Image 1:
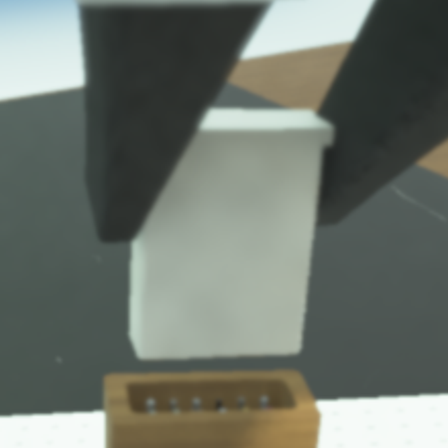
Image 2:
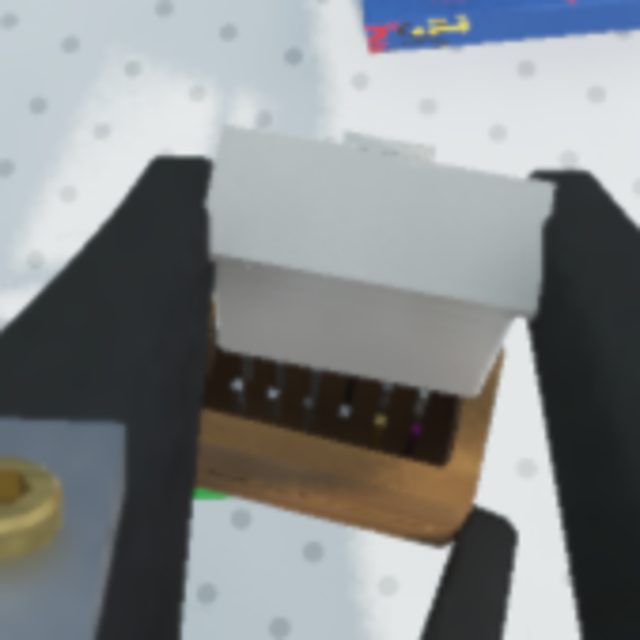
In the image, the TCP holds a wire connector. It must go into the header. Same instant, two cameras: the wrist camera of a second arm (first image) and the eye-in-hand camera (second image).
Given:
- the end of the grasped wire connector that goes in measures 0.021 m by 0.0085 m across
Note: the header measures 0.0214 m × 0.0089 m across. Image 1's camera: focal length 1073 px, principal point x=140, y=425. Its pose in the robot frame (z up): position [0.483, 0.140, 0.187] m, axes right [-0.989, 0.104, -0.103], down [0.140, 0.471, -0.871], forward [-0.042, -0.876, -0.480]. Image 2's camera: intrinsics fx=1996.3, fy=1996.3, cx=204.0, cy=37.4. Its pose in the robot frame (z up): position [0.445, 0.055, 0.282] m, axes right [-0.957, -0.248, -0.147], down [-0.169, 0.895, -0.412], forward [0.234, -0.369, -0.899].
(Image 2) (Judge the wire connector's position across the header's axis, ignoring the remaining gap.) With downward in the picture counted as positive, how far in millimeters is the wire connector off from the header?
-3.8 mm

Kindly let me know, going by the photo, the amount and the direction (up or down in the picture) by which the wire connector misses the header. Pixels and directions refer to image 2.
Up, 3.8 mm

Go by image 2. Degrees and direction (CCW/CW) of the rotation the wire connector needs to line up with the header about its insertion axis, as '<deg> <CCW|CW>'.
3 CW

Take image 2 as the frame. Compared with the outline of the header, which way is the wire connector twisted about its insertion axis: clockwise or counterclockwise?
It's twisted counterclockwise.

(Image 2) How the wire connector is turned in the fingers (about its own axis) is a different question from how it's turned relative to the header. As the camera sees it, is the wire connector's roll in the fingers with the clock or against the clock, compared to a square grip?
with the clock

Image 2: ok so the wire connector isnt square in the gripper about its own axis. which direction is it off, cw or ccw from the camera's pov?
cw

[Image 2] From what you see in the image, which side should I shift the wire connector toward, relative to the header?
The left

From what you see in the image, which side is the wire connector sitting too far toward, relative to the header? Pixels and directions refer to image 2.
The right

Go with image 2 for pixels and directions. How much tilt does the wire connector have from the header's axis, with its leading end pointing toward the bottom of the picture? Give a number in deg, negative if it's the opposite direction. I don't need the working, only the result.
-1

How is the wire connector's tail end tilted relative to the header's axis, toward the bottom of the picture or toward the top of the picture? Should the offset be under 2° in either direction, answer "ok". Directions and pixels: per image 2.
ok
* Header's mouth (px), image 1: x=210, y=395
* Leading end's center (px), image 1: x=213, y=344
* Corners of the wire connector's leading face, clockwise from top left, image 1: x=128, y=333, x=282, y=328, x=300, y=354, x=138, y=361
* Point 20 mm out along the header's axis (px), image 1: x=219, y=247
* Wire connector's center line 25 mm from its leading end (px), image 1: x=226, y=152
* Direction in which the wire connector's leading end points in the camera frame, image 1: [-0.03, 0.88, 0.48]
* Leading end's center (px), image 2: x=355, y=322
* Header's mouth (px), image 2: x=331, y=385
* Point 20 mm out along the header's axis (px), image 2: x=340, y=323
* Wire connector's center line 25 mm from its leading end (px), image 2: x=373, y=233
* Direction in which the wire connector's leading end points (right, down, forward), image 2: [0.02, 0.37, 0.93]
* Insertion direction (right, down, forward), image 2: [0.03, 0.38, 0.92]
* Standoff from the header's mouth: 5.4 mm
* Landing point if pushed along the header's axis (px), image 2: x=352, y=338
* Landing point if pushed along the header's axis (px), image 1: x=211, y=381
